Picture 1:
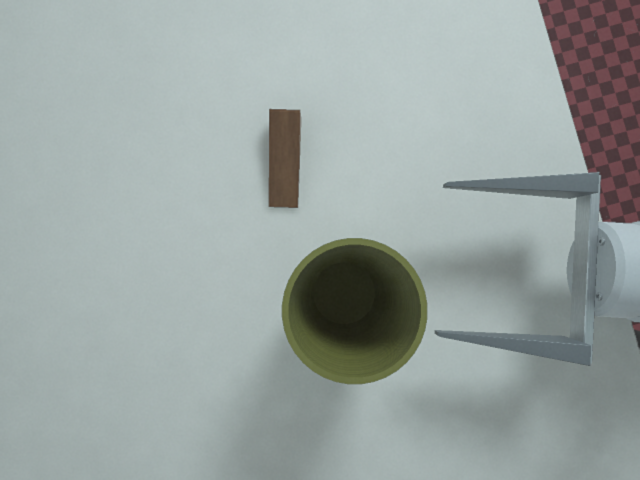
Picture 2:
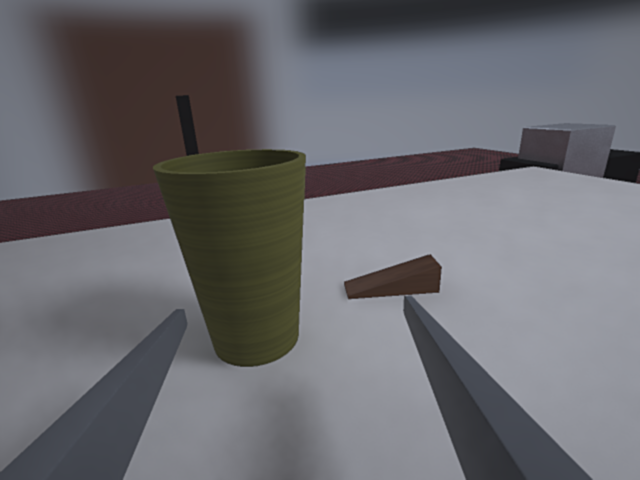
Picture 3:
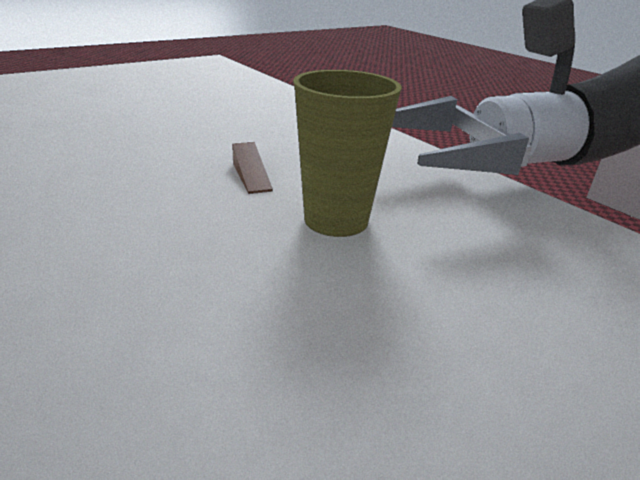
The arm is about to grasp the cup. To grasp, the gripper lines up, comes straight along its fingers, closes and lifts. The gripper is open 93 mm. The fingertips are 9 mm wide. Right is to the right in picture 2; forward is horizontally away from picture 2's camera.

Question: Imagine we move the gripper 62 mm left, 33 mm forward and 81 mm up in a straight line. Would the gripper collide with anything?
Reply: No
